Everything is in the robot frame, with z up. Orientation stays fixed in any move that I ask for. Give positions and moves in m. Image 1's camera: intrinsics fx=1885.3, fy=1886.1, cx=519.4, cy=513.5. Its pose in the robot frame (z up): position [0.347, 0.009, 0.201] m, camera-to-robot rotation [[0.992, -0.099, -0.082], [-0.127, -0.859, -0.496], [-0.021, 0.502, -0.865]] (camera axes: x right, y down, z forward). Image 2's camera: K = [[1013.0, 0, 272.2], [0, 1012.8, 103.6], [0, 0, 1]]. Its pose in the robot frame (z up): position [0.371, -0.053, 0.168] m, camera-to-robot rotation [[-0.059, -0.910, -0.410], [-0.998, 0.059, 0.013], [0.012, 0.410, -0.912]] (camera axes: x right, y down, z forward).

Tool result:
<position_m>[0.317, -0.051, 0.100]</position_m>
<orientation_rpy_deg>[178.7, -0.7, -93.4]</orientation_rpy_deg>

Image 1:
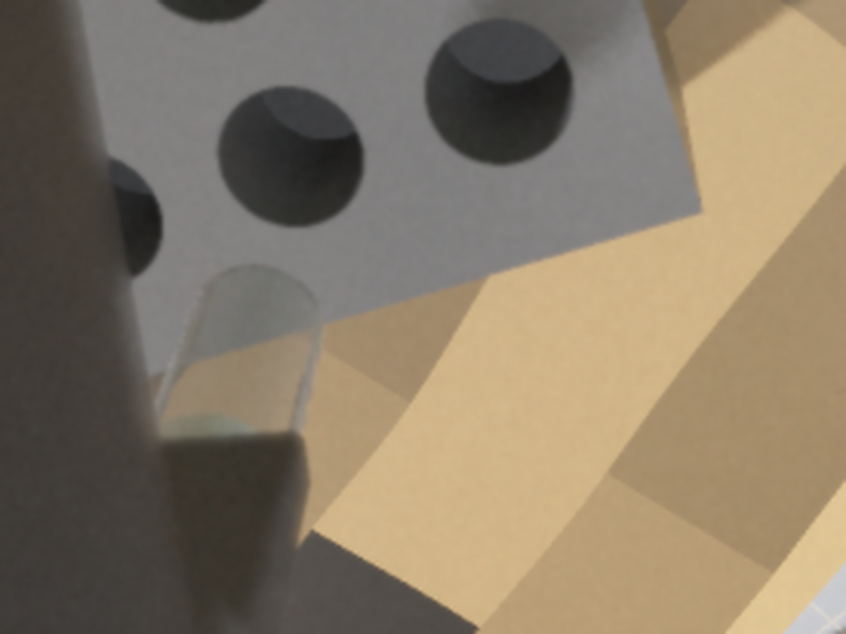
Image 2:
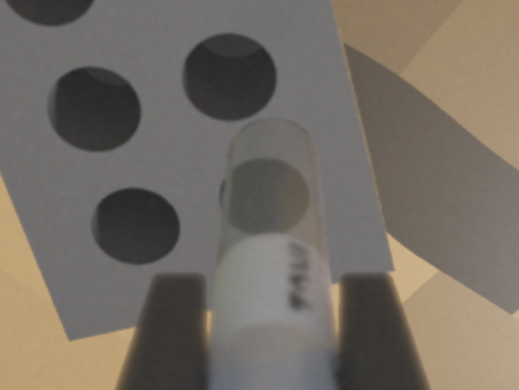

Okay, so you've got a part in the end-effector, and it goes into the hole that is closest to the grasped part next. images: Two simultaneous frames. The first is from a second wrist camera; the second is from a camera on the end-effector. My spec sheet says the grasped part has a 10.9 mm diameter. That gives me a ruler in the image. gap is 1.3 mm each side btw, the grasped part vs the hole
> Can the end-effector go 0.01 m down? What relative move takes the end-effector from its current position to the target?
[0.000, 0.000, -0.010]

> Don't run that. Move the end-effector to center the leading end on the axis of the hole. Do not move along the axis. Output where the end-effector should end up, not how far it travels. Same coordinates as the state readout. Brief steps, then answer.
Now at [0.317, -0.051, 0.100]
Move by [0.001, 0.006, 0.000]
x: 0.317 + 0.001 = 0.318
y: -0.051 + 0.006 = -0.045
z: 0.100 + 0.000 = 0.100
Answer: [0.318, -0.045, 0.100]

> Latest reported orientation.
[178.7, -0.7, -93.4]
